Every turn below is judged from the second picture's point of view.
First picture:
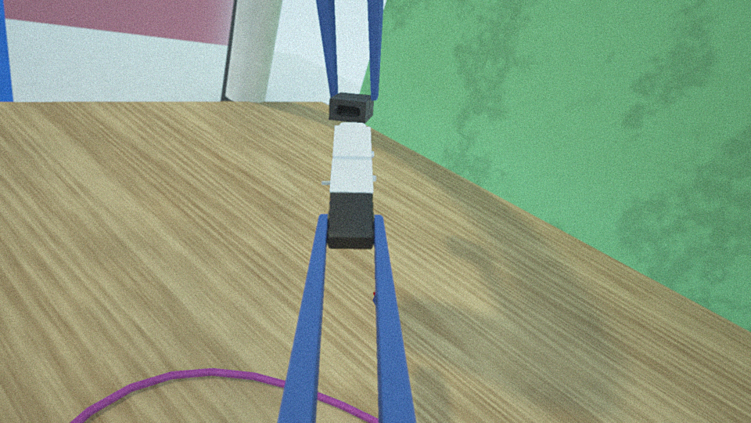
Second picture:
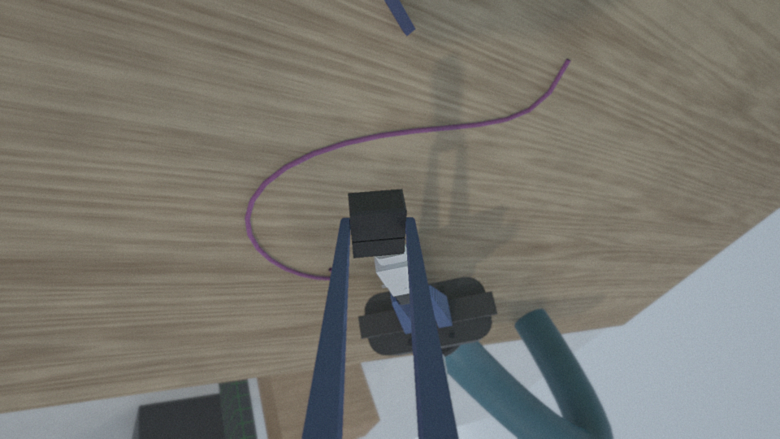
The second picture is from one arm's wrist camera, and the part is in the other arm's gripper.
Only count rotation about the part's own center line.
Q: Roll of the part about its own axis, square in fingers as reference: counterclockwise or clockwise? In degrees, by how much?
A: 0°
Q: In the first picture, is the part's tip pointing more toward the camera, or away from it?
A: Away
